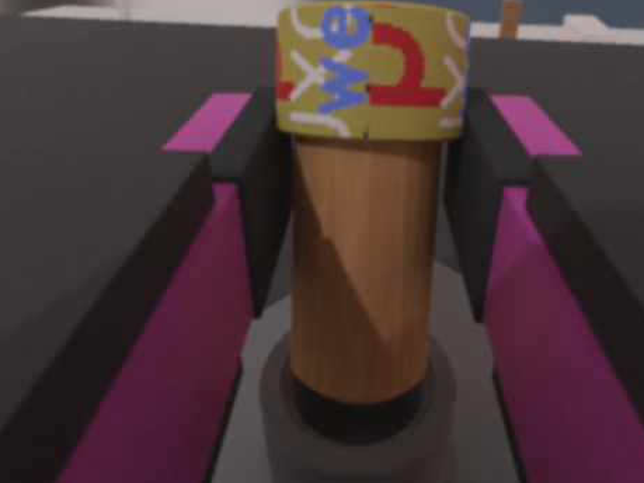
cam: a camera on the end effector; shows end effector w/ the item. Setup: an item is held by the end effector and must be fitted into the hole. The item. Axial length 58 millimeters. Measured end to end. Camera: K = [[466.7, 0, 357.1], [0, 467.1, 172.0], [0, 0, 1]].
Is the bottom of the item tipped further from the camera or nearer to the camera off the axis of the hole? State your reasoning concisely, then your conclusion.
If it were straight, the item would be seen about 40° from end-on
It's seen about 58° from end-on
Its upper end leans 58 - 40 = 18° further from the camera, so its bottom points nearer to the camera
Final answer: nearer

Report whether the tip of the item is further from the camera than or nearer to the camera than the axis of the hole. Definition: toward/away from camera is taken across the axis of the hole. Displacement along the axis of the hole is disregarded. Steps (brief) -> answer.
Bottom at [357, 367], hole at [357, 374]
Gap along the axis ≈ 3.0 mm
Pushed straight in, it lands at [357, 379]
Its miss has a component of 5.1 px nearer to the camera
Scale that way ≈ 4.8 px/mm
Offset = 5.1 / 4.8 = 1.1 mm
Final answer: nearer

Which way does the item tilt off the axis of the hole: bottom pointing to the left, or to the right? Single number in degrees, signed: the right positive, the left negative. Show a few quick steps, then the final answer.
Bottom at [357, 367]
50 mm back along its center line: [371, 72]
If it were straight, that would be at [357, 86]
The difference has a component of 15.2 px to the right
At about 7.18 px/mm, that's 15.2 / 7.18 = 2.1 mm
Its upper end leans asin(2.1 / 50) = 2° that way, so its bottom points to the left
Final answer: -2
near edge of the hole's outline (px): [357, 437]
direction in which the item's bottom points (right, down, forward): [-0.04, 0.98, 0.17]
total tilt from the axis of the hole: 18°
